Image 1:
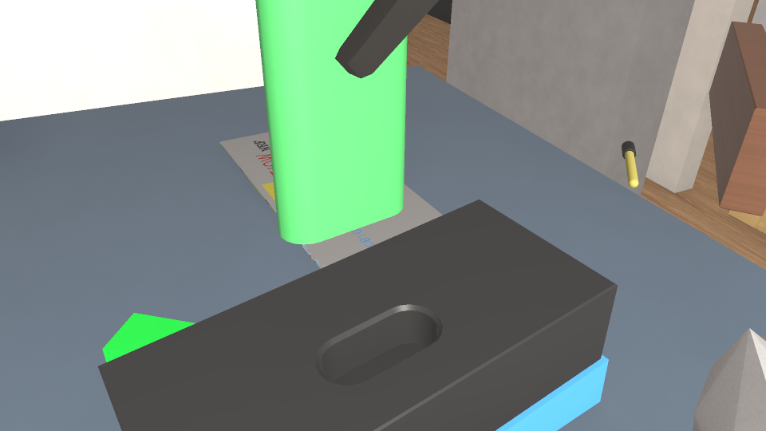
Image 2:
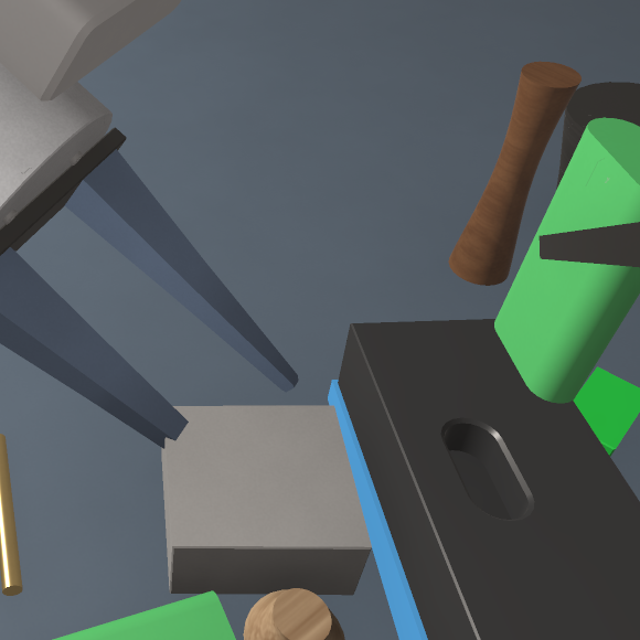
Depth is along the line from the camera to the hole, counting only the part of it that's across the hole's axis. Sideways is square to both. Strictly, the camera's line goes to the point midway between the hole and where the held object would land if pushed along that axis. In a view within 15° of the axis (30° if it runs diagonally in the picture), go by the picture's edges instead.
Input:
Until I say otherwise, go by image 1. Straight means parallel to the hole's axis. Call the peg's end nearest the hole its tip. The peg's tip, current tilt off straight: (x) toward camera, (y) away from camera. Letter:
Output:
x

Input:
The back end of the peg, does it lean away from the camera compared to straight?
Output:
Yes

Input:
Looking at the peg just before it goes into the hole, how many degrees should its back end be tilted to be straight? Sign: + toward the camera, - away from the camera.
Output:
+4°

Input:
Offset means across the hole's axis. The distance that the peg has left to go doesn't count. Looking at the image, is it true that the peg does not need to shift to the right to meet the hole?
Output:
No

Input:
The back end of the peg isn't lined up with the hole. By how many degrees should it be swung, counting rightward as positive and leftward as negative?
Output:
-3°

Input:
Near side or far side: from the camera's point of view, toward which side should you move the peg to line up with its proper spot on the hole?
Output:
Near side
